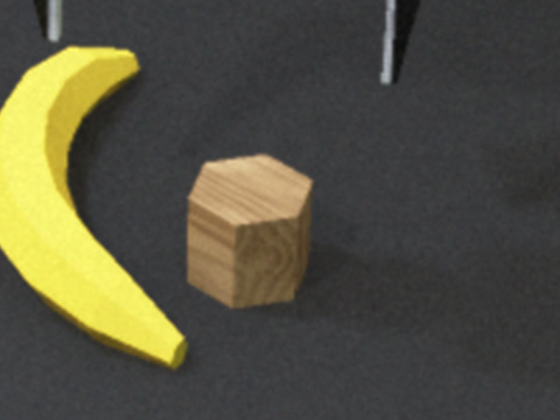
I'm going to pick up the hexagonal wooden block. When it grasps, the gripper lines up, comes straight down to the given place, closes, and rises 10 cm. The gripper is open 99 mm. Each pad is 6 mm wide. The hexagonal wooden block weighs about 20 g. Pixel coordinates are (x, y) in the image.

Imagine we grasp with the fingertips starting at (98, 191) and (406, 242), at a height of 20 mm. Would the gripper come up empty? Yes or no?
No
